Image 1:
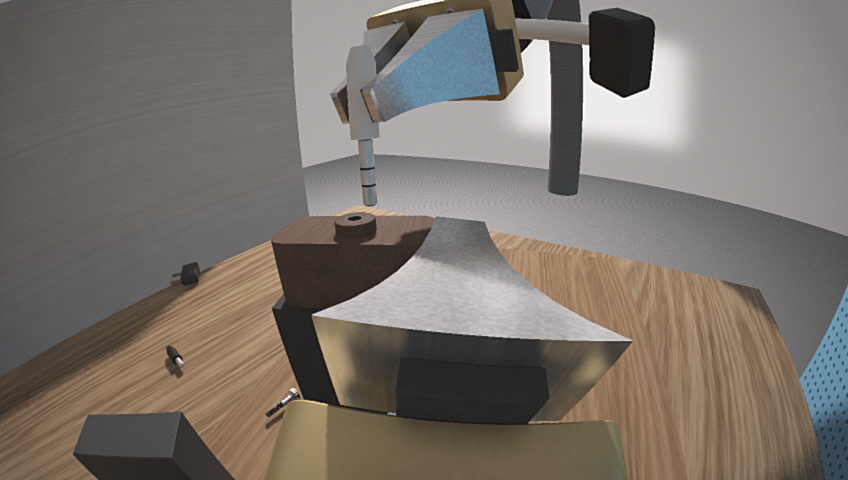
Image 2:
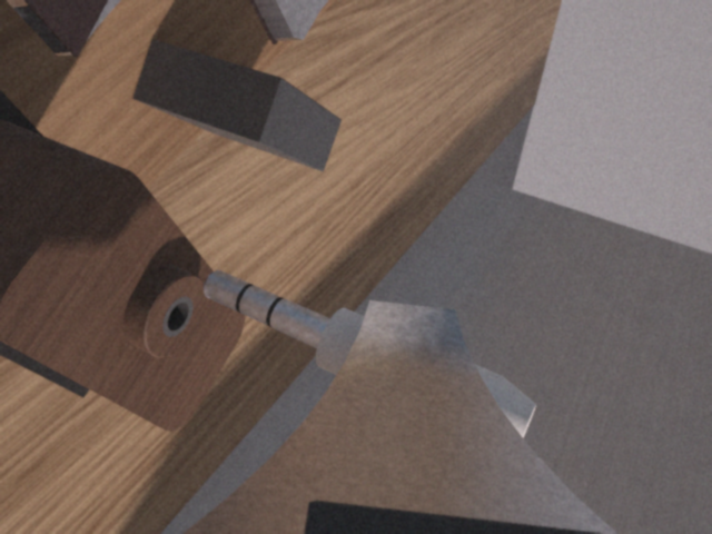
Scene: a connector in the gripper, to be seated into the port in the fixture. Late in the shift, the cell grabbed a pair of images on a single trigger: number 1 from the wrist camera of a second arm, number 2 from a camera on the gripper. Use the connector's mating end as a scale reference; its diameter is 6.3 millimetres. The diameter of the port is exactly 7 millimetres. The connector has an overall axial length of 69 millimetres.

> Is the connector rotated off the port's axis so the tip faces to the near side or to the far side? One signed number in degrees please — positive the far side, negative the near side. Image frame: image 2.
0
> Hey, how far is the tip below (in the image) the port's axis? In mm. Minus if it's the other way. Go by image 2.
-9.7
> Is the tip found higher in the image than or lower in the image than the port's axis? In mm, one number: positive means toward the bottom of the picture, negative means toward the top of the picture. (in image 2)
-9.7
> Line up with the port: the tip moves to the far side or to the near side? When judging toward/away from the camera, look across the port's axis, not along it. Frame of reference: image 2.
Far side
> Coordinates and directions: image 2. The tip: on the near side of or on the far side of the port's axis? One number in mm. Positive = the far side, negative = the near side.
-9.0
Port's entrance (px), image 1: [354, 218]
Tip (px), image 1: [370, 205]
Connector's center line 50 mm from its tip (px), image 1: [362, 91]
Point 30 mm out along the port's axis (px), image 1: [348, 157]
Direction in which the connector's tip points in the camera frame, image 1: [0.04, 0.92, 0.39]
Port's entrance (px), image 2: [178, 316]
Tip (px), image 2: [210, 282]
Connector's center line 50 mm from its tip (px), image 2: [426, 380]
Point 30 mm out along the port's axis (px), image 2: [288, 370]
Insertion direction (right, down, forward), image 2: [-0.87, -0.35, 0.35]
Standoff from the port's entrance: 9.0 mm
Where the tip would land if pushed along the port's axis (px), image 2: [177, 267]
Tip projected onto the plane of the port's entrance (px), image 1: [372, 223]
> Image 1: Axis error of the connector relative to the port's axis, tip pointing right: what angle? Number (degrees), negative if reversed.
0
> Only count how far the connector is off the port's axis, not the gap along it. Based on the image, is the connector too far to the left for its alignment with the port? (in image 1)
No
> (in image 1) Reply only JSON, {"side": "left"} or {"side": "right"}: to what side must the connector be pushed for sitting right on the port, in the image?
{"side": "left"}
